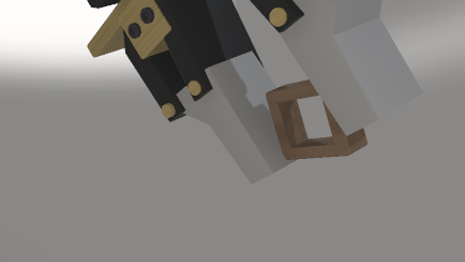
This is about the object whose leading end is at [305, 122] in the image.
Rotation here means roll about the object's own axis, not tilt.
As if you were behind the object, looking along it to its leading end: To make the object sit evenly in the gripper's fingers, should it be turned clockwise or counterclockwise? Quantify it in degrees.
20° clockwise
